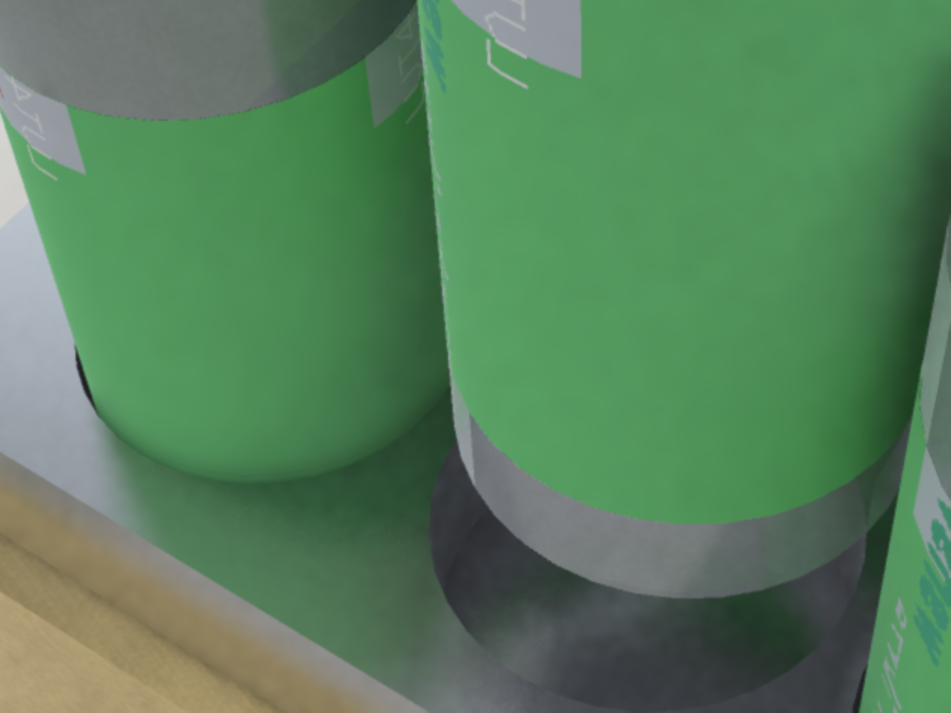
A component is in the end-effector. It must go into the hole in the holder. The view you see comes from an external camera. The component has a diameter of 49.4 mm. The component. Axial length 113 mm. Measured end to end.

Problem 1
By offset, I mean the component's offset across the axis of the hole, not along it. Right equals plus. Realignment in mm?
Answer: -3.8 mm
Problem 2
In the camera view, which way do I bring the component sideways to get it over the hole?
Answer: To the left
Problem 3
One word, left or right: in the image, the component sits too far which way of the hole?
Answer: right
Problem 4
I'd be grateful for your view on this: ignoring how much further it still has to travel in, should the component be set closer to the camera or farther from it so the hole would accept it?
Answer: farther
